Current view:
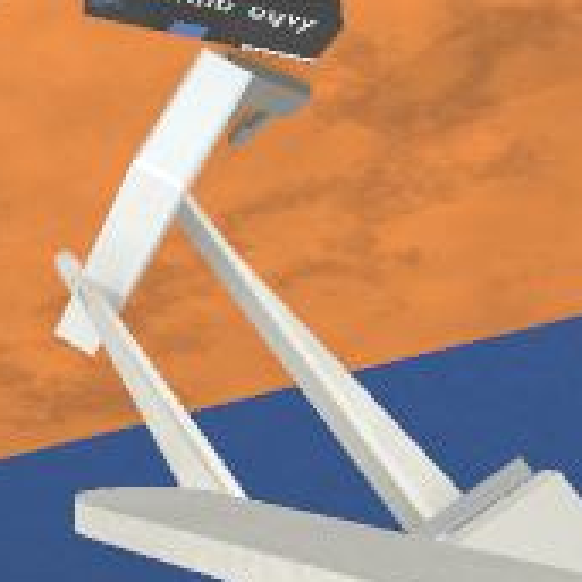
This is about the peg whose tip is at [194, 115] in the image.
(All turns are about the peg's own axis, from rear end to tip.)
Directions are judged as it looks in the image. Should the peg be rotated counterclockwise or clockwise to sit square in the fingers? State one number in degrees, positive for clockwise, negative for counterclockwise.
+25.8
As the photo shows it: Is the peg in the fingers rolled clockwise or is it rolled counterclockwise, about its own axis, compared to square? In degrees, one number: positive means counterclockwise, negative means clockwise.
+25.8
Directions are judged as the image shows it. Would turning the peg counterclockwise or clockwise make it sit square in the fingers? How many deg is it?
Clockwise, 25.8°
